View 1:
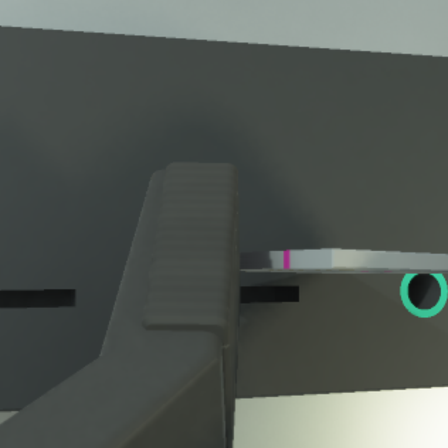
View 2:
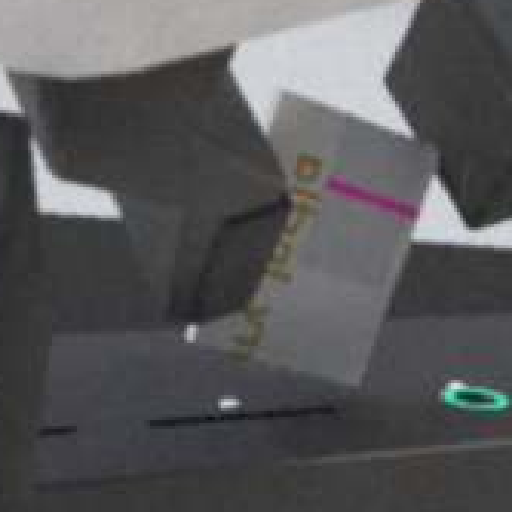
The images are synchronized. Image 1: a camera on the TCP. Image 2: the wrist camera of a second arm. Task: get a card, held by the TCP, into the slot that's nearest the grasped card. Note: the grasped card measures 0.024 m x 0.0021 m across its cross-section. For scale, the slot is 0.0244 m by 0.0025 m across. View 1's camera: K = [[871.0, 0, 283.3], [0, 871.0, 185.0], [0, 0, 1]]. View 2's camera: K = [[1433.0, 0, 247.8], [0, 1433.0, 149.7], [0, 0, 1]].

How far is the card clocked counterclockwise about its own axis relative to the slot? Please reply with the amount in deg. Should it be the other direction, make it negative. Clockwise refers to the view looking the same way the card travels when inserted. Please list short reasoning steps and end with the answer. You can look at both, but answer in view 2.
Across its leading end, its midline runs from (188, 341) to (352, 387)
Matched to the slot, that would run from (189, 342) to (351, 386)
So it's rolled about 2° clockwise
Answer: -2
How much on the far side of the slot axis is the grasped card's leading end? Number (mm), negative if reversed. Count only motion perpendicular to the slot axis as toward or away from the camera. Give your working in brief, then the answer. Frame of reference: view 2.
View 2: leading end at (273, 365), slot at (244, 416)
View 1: leading end at (266, 264), slot at (220, 295)
Let g be the gap along the axis, d the offset away from view 2's camera, and s the offset to the right in view 2
s ≈ 2.9 mm
In view 2 it looks 6.4 mm out along the axis: 0.95 g + 0.31 d = 6.4
In view 1 it looks -4.7 mm across the axis (down is positive): -0.91 d + 0.42 s = -4.7
Solving: g = 4.6 mm, d = 6.5 mm
Answer: 6.5
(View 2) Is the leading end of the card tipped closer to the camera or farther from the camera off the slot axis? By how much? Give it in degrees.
7° closer
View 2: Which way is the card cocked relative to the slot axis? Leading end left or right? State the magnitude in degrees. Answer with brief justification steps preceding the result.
Leading end at (273, 365)
30 mm back along its center line: (356, 133)
If it were straight, that would be at (293, 121)
The difference has a component of 64.3 px right
At about 8.3 px/mm, that's 64.3 / 8.3 = 7.7 mm
Its back end leans asin(7.7 / 30) = 15° that way, so its leading end points left
Answer: 15° left
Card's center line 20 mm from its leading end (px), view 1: (351, 262)
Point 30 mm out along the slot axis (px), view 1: (280, 297)
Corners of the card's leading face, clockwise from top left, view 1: (192, 254), (332, 259), (332, 273), (192, 269)
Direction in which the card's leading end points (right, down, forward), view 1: [-0.56, 0.08, 0.83]
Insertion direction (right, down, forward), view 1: [-0.30, 0.11, 0.95]
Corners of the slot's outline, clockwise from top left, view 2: (144, 420), (328, 406), (338, 412), (153, 427)
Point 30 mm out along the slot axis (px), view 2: (264, 165)
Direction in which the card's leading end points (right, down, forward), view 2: [-0.34, 0.94, 0.01]
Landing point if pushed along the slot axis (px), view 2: (269, 402)
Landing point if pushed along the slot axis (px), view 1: (257, 265)
